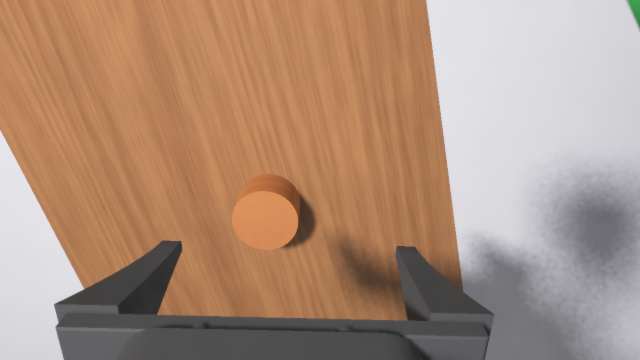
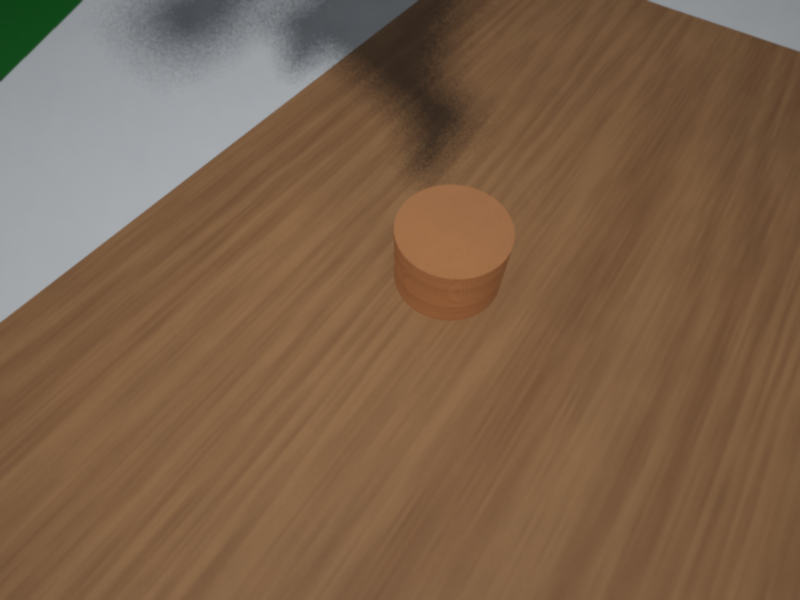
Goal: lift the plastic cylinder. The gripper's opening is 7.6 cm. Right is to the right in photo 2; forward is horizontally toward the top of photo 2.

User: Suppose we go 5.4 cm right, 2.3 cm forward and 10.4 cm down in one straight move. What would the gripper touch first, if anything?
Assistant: Nothing
